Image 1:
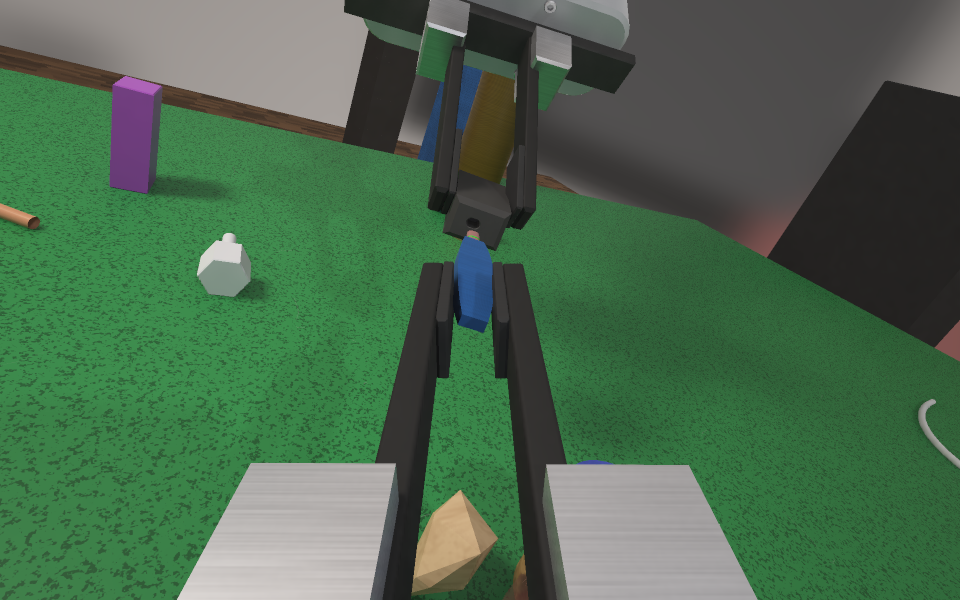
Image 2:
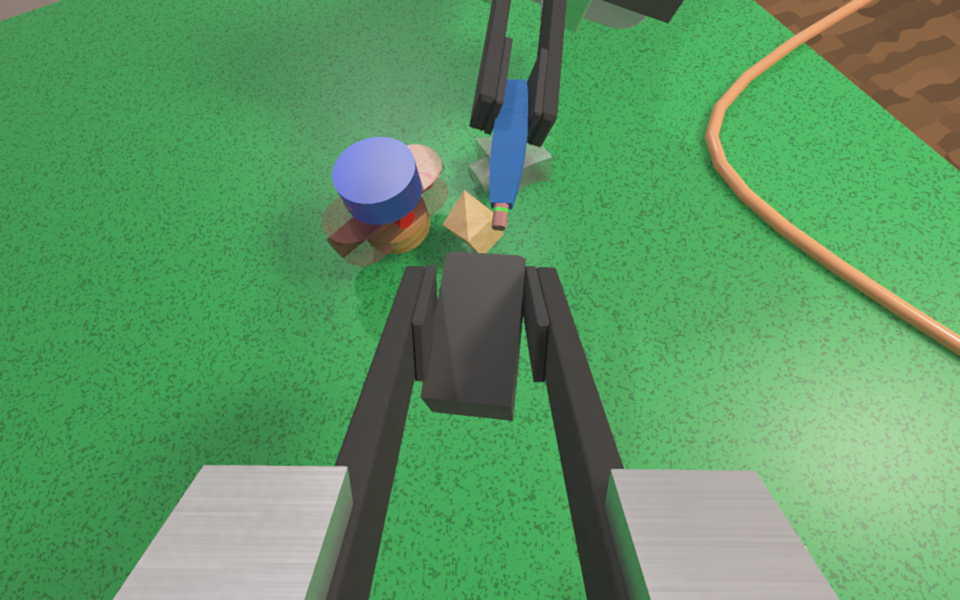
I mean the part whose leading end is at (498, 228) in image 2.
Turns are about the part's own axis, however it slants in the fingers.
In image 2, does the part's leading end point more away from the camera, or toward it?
toward
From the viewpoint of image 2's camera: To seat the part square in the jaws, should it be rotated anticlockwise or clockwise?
clockwise
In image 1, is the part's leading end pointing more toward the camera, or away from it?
away
